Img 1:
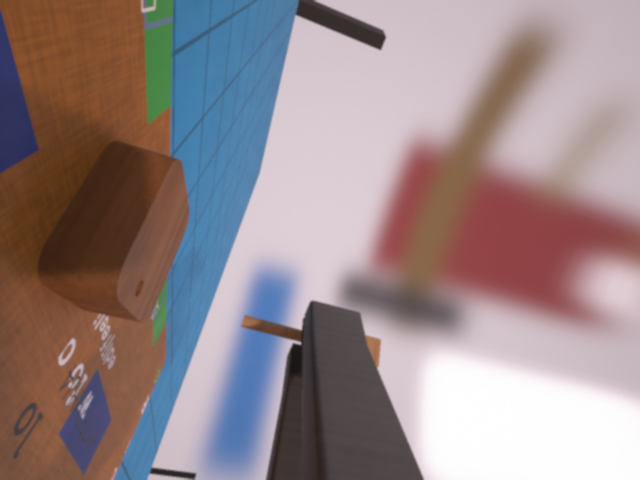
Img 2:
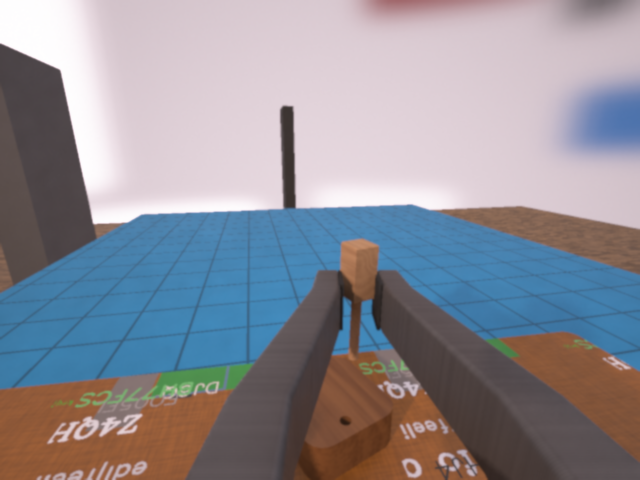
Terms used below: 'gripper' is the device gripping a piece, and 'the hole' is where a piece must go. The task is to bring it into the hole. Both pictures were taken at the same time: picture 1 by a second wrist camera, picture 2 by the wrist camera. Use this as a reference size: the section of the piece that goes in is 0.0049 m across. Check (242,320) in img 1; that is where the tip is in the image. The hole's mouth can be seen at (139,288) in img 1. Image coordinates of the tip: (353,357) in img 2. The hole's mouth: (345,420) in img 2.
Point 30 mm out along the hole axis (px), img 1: (218,306)
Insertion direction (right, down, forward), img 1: [-0.95, -0.26, -0.19]
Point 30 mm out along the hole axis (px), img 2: (346,373)
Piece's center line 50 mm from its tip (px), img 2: (358,261)
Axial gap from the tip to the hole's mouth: 40.7 mm
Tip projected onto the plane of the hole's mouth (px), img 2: (351,423)
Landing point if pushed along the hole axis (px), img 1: (136,297)

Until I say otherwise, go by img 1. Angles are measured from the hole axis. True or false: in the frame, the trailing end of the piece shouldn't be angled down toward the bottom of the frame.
True

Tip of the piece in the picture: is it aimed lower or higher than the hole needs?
higher

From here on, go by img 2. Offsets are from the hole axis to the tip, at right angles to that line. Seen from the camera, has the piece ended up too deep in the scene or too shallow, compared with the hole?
Too shallow

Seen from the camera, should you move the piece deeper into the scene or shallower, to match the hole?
Deeper
